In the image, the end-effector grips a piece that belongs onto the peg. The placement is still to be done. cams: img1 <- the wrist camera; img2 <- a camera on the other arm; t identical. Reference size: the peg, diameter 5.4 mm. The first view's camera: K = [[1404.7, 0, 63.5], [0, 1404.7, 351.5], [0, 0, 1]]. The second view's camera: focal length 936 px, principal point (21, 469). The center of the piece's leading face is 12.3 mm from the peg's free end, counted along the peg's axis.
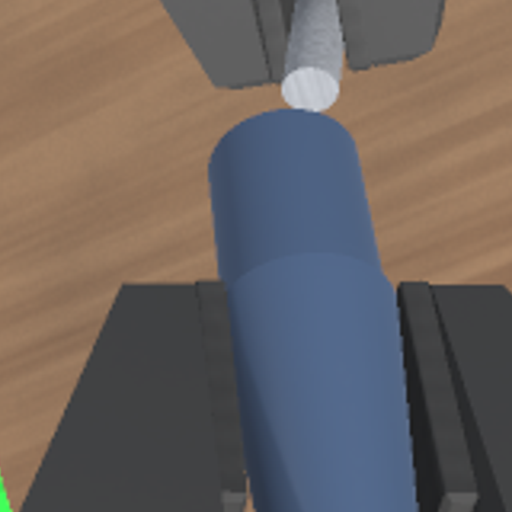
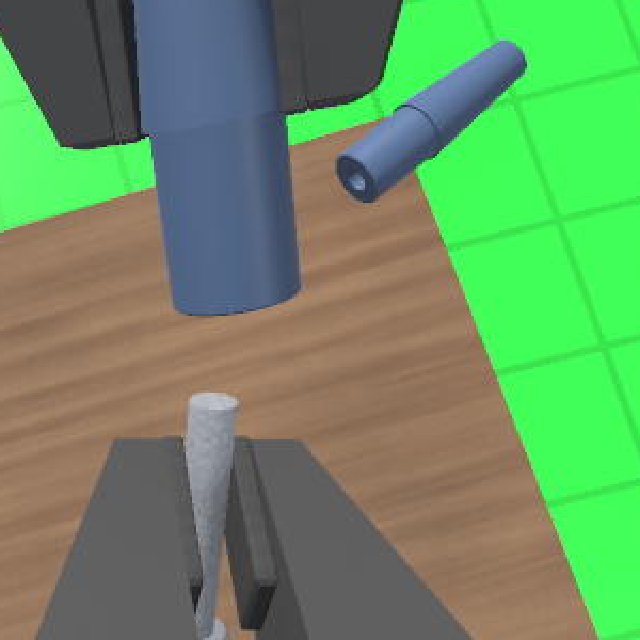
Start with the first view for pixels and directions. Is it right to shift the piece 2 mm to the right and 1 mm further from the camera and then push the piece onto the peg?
No. Swing the piece's rear end 12° to the left, pivoting on its leading end. Then make that move, and slide it straight on.
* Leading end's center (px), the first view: (282, 164)
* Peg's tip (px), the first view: (310, 90)
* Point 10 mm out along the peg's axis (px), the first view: (300, 160)
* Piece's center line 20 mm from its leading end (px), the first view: (308, 332)
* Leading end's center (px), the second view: (236, 298)
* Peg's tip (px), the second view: (213, 400)
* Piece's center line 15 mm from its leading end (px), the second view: (219, 152)
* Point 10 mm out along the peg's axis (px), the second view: (221, 315)
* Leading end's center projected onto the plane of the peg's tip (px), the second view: (225, 406)
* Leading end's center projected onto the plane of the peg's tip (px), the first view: (295, 77)

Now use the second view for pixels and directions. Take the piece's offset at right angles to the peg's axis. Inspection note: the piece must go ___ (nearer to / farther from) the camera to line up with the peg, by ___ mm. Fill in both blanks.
Farther from, 2 mm

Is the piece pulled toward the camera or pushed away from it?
pulled
